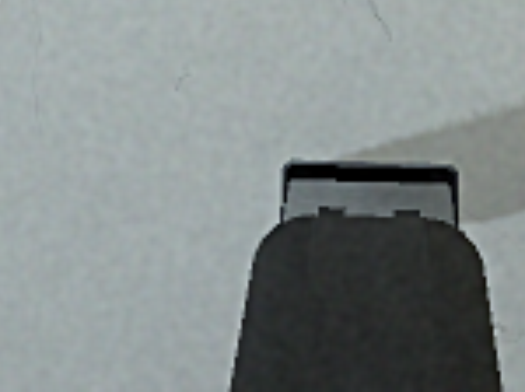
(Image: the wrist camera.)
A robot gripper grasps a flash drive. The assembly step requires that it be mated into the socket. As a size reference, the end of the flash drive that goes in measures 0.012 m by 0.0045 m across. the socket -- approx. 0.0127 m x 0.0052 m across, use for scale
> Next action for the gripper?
It's lined up and straight, so slide it straight in.
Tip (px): (369, 210)
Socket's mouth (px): (369, 200)
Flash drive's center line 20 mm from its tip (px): (366, 354)
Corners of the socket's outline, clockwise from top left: (285, 163), (455, 168), (453, 238), (284, 233)
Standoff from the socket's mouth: 1 mm
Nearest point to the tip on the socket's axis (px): (369, 209)
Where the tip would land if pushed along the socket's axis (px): (369, 202)
